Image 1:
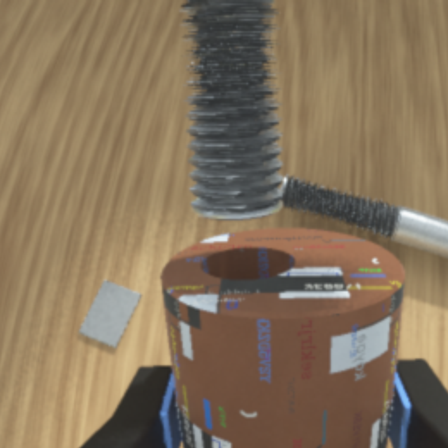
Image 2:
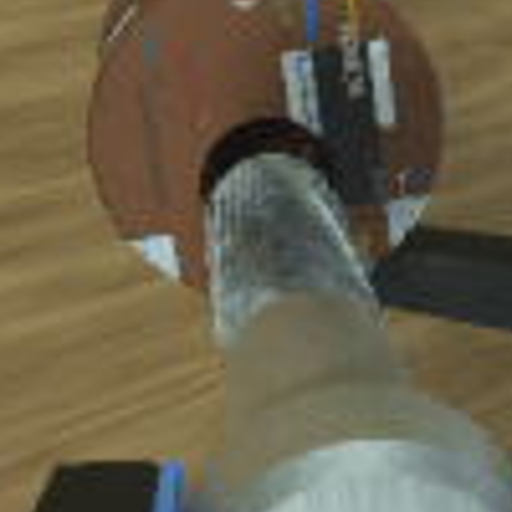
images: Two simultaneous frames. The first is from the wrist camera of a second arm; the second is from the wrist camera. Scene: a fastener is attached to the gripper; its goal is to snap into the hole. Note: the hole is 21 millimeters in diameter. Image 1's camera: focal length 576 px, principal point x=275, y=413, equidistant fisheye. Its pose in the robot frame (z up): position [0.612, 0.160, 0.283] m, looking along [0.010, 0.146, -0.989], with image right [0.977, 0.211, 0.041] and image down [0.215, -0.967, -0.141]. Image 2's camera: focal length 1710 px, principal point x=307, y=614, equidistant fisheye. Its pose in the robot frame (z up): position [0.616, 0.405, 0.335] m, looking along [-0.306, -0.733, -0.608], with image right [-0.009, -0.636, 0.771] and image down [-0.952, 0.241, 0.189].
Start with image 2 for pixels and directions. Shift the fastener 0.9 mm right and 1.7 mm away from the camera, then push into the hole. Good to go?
Not yet. That move goes the wrong way. Move the fastener 0.9 mm right and 1.7 mm toward the camera. Then push it straight in.
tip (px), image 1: x=237, y=208
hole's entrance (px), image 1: x=248, y=262
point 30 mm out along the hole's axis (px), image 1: x=242, y=127
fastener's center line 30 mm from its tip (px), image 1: x=231, y=69
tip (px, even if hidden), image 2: x=272, y=218
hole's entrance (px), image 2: x=269, y=184
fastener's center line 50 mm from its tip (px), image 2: x=301, y=335
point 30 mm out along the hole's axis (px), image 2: x=284, y=241
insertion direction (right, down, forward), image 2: [-0.09, -0.49, 0.87]
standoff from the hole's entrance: 12.2 mm
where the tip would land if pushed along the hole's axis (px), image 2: x=266, y=196
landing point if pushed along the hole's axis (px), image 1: x=240, y=261
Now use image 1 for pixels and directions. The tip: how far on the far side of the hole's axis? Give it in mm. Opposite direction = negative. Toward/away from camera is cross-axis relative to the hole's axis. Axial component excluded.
+0.8
